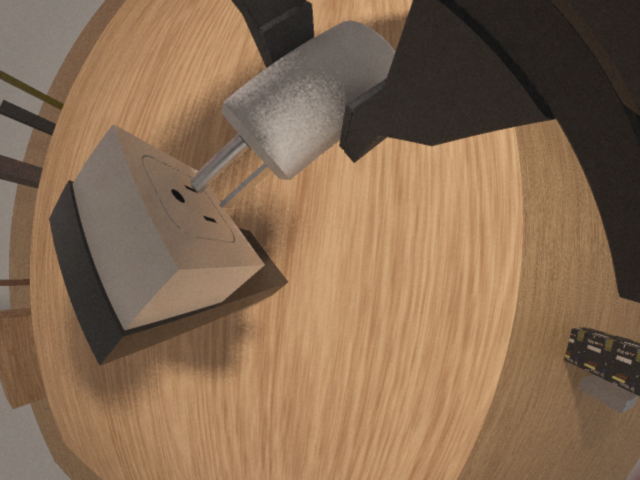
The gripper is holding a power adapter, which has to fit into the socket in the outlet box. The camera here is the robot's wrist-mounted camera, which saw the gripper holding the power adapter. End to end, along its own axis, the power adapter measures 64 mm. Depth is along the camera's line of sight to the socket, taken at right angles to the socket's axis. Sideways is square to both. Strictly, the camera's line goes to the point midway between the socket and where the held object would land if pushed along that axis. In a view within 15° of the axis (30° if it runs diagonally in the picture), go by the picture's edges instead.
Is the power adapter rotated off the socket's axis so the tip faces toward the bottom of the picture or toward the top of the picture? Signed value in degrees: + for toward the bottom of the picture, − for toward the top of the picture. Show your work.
Tip at [205, 189]
50 mm back along its center line: [338, 80]
If it were straight, that would be at [338, 81]
The difference has a component of 0.7 px toward the top of the picture
At about 3.31 px/mm, that's 0.7 / 3.31 = 0.2 mm
Its back end leans asin(0.2 / 50) = 0° that way
Answer: 0

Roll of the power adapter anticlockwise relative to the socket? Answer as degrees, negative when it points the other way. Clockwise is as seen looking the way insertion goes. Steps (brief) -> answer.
Across its tip, its midline runs from [192, 172] to [218, 208]
Matched to the socket, that would run from [194, 173] to [216, 207]
So it's rolled about 10° anticlockwise
Answer: 10

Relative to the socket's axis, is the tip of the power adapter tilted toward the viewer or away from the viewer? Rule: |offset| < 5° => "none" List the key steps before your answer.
Tip at [205, 189]
50 mm back along its center line: [338, 80]
If it were straight, that would be at [338, 81]
The difference has a component of 0.2 px toward the viewer
At about 1.26 px/mm, that's 0.2 / 1.26 = 0.2 mm
Its back end leans asin(0.2 / 50) = 0° that way
Answer: none

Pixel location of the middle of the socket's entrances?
[190, 200]

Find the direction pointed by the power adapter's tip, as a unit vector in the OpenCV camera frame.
[-0.77, 0.64, 0.06]

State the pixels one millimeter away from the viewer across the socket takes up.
1.1

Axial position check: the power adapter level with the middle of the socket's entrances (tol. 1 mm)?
no

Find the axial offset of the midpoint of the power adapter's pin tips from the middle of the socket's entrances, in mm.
4.7 mm

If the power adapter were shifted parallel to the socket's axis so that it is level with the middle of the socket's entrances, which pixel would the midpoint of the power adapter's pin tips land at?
[194, 200]
